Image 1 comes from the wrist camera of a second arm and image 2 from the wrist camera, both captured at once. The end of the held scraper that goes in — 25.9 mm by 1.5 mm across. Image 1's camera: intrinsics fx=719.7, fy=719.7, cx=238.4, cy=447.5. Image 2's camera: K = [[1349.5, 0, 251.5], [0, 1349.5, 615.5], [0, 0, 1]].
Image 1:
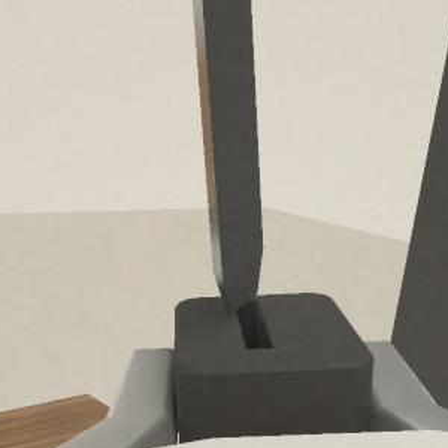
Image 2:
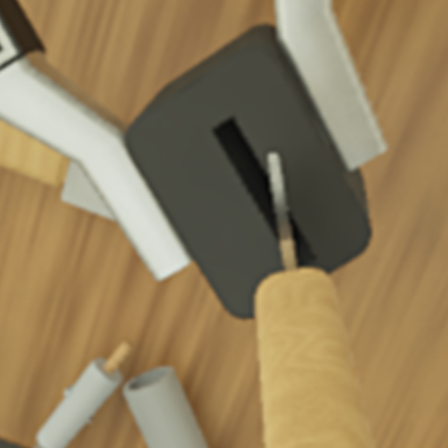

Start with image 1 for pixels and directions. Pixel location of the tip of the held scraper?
(243, 303)

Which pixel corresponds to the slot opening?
(251, 321)

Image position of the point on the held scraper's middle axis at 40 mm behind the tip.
(227, 56)

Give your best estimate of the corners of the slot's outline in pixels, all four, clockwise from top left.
(233, 300), (256, 299), (273, 347), (246, 348)

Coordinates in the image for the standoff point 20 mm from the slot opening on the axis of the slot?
(249, 204)

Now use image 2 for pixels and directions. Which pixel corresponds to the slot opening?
(265, 195)

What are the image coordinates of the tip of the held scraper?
(284, 218)

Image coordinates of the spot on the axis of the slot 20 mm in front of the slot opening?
(260, 218)

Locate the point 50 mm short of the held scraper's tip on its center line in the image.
(296, 300)

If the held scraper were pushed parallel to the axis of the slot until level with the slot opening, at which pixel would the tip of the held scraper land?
(284, 216)

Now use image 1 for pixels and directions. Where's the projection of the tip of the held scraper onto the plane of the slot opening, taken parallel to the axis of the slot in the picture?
(243, 314)

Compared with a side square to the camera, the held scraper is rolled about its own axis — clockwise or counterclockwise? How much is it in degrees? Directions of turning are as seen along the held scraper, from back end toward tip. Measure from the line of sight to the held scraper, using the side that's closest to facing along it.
Clockwise, 17°

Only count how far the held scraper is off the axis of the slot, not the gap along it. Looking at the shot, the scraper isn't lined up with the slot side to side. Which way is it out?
Left

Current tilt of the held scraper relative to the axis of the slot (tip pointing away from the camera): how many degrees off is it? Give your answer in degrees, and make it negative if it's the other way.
-3

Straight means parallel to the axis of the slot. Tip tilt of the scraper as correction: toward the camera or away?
As correction, the tip should be tilted 3° away from the camera.

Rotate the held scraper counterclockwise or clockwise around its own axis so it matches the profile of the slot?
Counterclockwise

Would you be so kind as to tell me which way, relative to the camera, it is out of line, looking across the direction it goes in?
Away from the camera

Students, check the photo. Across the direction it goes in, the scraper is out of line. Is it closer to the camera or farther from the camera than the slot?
Farther

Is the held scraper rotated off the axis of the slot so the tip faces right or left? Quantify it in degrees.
Right, 2°

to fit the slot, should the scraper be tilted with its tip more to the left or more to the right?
left

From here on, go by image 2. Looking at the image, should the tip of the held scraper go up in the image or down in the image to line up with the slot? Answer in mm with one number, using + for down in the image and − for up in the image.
-3.6

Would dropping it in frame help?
No
